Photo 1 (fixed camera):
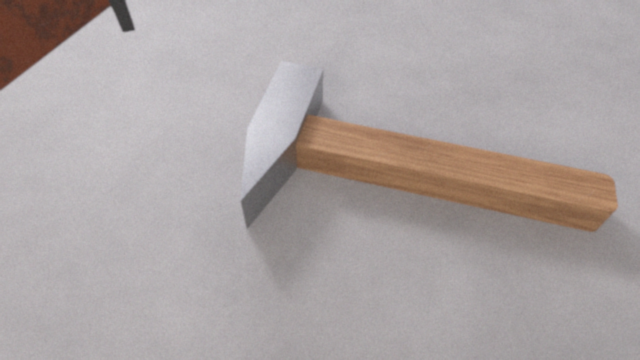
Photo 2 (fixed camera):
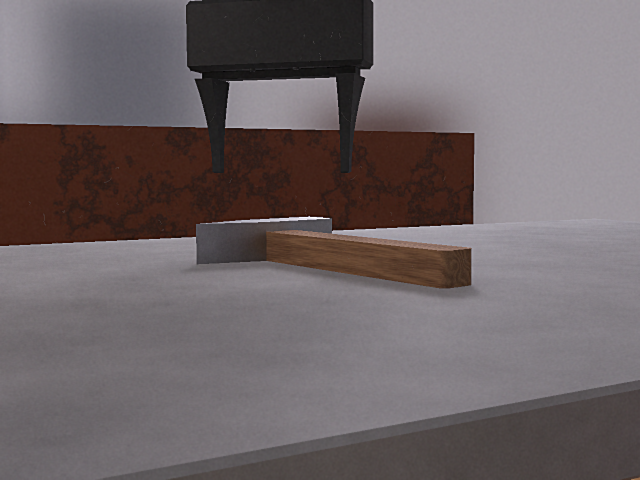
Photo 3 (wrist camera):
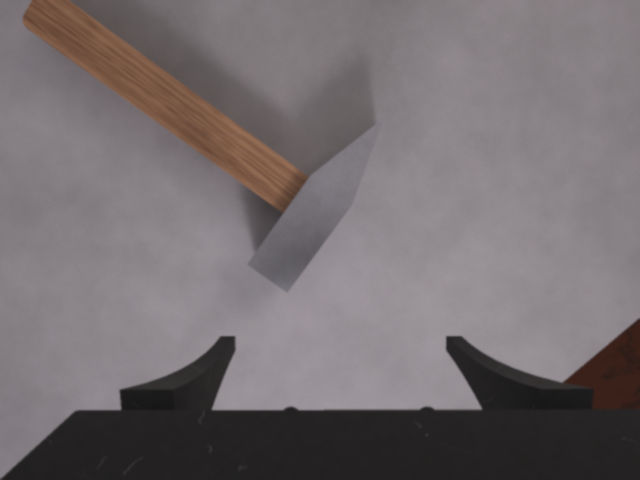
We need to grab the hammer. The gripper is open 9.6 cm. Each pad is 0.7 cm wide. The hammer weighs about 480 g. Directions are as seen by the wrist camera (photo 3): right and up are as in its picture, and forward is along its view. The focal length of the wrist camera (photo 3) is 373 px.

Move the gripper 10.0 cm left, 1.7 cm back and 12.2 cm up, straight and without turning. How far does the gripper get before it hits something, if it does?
All the way

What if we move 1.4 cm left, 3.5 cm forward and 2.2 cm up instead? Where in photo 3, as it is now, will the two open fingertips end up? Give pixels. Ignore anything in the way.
[225, 285] and [399, 285]

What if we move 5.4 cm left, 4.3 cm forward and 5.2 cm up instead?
[157, 230] and [325, 230]
